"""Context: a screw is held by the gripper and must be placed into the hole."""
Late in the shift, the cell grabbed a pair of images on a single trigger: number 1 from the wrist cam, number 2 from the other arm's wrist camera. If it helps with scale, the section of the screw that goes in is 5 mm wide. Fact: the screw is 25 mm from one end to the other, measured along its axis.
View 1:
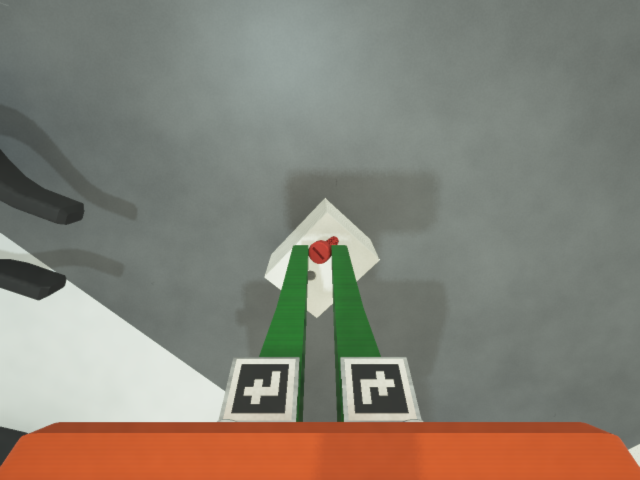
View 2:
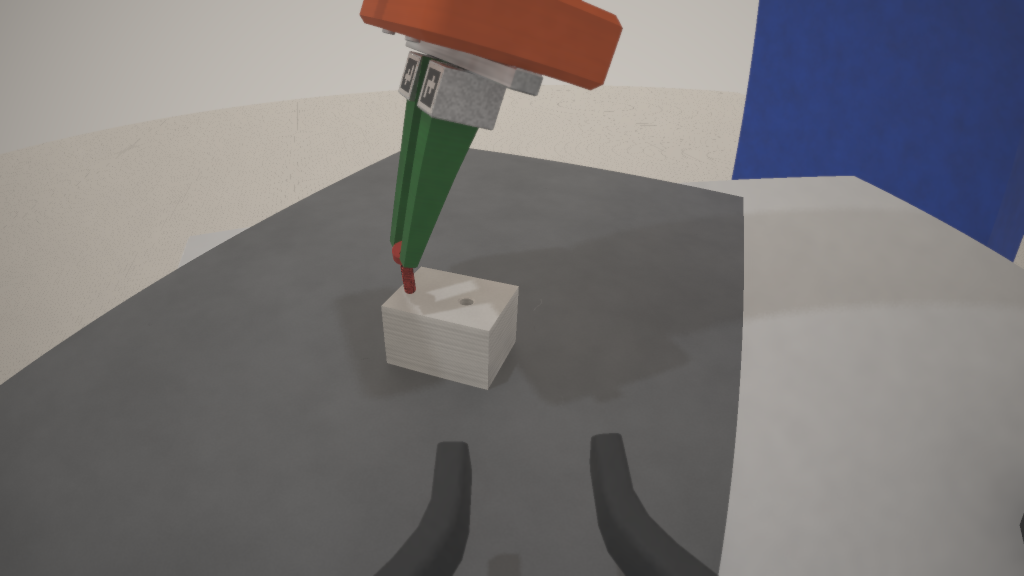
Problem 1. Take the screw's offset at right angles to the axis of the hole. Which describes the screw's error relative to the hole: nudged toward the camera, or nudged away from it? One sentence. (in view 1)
It's nudged toward the camera.

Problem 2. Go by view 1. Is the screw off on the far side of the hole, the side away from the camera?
No

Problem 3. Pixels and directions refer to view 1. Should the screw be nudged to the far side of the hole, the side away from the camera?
Yes

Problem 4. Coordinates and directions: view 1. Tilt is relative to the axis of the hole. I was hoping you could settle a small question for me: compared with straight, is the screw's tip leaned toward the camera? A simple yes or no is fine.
No

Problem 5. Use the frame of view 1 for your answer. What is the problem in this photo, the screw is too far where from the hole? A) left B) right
B

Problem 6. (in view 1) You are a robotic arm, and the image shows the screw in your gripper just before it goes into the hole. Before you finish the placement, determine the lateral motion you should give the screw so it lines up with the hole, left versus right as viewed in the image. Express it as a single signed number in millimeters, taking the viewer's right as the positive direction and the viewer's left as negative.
-12.9 mm

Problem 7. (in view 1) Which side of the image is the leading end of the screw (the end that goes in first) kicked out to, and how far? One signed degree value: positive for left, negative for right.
-18°
